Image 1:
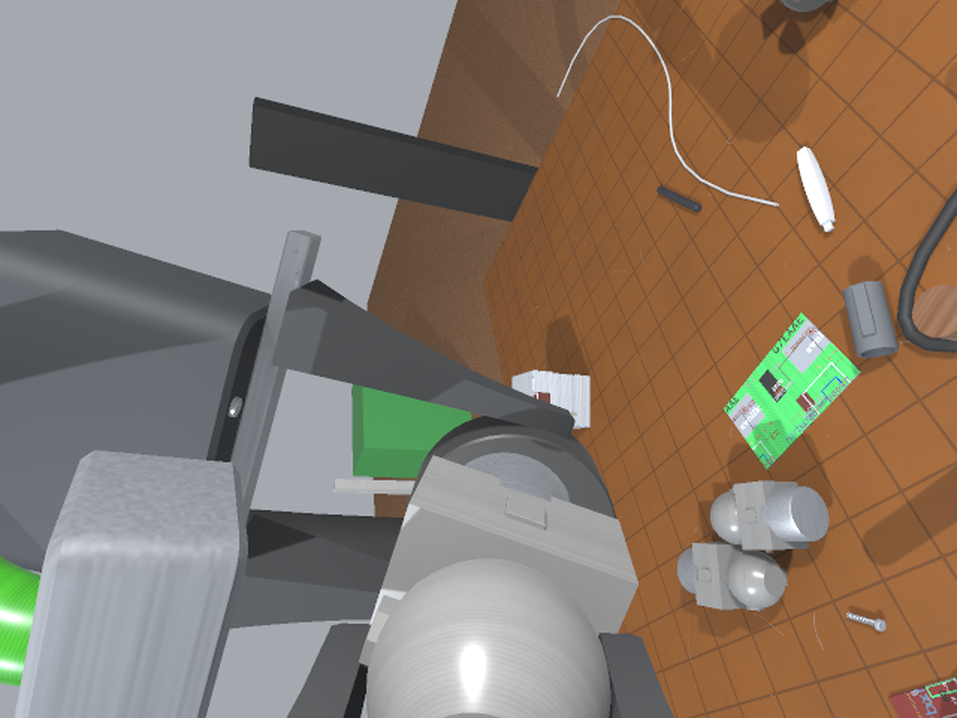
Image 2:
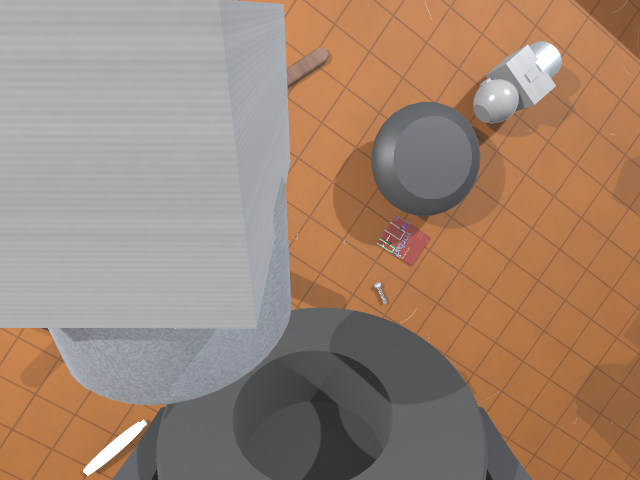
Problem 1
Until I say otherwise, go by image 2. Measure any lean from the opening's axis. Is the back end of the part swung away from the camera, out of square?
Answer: No
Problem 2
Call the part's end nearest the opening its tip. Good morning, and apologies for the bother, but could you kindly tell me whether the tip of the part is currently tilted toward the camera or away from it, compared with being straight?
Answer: Away
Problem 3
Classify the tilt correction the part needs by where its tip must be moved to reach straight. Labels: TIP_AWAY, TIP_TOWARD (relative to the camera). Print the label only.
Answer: TIP_TOWARD
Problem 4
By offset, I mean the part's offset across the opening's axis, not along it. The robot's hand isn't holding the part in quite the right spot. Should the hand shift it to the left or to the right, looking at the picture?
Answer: It should shift it to the right.
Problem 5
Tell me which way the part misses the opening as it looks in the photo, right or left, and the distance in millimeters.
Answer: Left, 18.2 millimeters
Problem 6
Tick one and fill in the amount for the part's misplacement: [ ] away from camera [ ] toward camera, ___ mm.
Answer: Toward camera, 2.7 mm
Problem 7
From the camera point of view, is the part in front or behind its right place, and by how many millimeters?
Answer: In front, 2.7 mm
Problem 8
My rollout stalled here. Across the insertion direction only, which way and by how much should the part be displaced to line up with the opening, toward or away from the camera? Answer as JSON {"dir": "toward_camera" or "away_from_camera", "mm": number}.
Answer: {"dir": "away_from_camera", "mm": 2.7}
